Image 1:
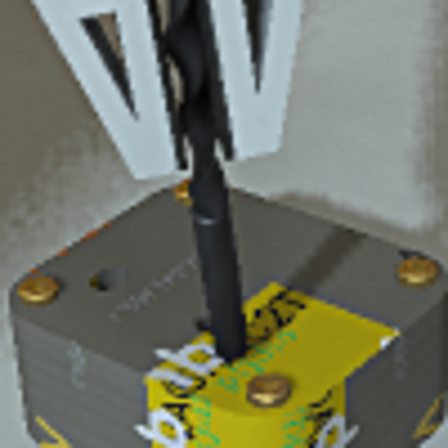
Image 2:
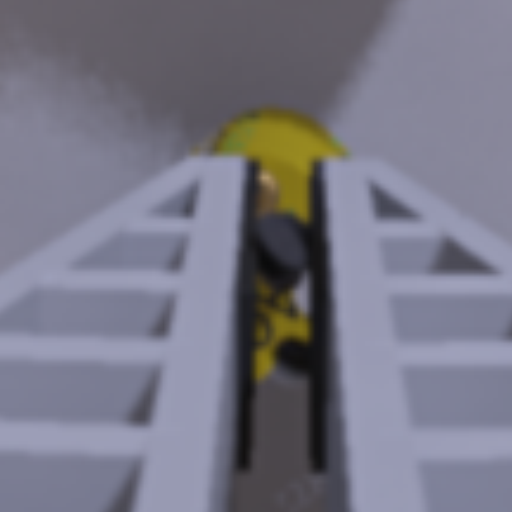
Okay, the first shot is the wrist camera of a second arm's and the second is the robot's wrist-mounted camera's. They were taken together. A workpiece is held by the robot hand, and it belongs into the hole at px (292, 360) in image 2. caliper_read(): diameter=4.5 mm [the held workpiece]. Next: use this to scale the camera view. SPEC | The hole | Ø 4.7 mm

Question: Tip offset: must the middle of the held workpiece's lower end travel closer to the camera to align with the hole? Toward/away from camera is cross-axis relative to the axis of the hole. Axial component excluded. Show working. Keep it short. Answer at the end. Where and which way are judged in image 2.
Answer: Image 2: leading end at [282, 271], hole at [292, 360]
Image 1: leading end at [232, 349], hole at [214, 321]
Let g be the gap along the axis, d the offset away from image 2's camera, and s the offset to the right in image 2
s ≈ -3.6 mm
In image 2 it looks -8.2 mm out along the axis: 0.35 g + 0.93 d + 0.02 s = -8.2
In image 1 it looks -3.6 mm out along the axis: 0.83 g + 0.55 d + 0.09 s = -3.6
Solving: g = 2.5 mm, d = -9.7 mm
Answer: No
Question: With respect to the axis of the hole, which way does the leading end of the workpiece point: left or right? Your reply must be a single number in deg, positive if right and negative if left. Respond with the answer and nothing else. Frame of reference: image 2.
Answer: 0
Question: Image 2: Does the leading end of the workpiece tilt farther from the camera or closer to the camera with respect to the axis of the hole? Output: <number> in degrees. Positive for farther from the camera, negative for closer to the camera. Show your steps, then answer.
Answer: Leading end at [282, 271]
50 mm back along its center line: [282, 248]
If it were straight, that would be at [212, 471]
The difference has a component of 218.6 px closer to the camera
At about 12.76 px/mm, that's 218.6 / 12.76 = 17.1 mm
Its rear end leans asin(17.1 / 50) = 20° that way, so its leading end points farther from the camera
Answer: 20
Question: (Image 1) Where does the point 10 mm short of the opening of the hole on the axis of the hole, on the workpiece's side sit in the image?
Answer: [210, 255]
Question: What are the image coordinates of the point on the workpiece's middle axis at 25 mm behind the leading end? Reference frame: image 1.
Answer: [212, 221]
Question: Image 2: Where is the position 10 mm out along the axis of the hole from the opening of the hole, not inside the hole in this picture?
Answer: [282, 395]
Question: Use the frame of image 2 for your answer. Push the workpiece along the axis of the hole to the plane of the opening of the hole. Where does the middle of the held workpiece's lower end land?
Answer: [284, 264]
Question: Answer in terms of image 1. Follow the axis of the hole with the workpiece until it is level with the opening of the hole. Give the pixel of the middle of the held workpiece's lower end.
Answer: [233, 365]
